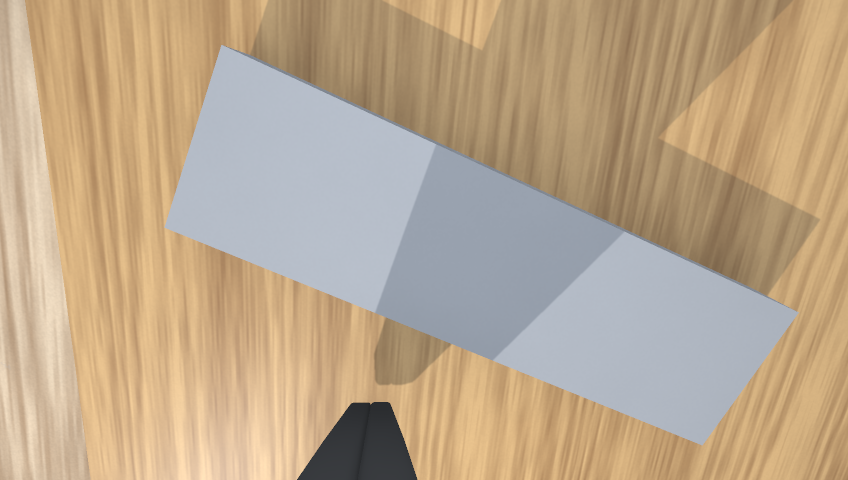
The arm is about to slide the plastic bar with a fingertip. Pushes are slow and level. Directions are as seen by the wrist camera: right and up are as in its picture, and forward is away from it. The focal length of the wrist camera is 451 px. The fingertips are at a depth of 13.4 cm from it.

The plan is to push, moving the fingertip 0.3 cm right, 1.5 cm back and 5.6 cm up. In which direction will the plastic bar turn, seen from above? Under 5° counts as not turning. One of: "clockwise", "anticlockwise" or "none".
clockwise
